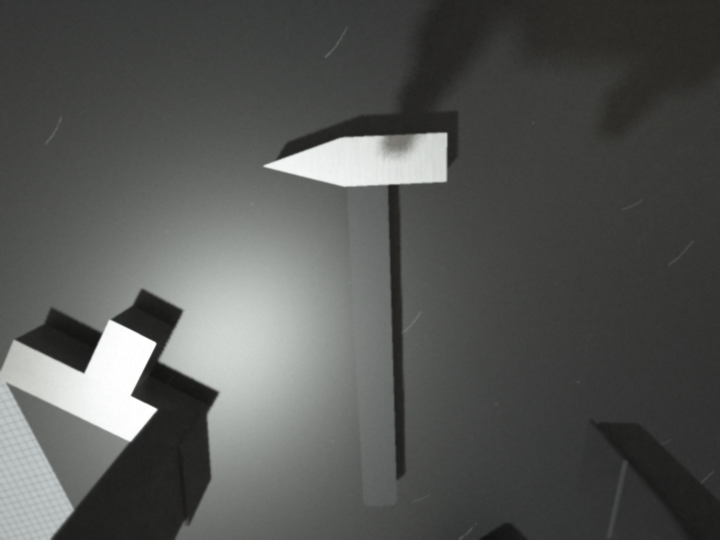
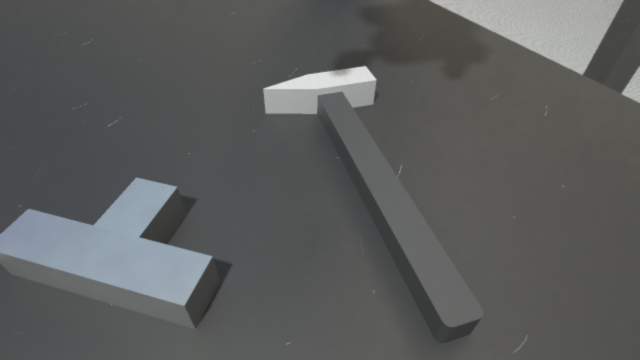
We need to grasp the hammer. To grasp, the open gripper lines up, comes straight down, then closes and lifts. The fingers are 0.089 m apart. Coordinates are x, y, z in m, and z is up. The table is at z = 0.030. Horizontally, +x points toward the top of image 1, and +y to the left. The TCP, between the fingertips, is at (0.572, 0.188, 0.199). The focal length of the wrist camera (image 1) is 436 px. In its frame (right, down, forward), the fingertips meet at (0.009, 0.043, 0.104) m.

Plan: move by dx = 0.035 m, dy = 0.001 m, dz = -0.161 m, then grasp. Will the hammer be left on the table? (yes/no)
no

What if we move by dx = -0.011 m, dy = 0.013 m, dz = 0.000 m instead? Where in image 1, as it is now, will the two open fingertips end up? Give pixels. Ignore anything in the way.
(160, 483) and (522, 493)

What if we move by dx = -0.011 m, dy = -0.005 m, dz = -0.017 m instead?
(251, 438) and (565, 448)
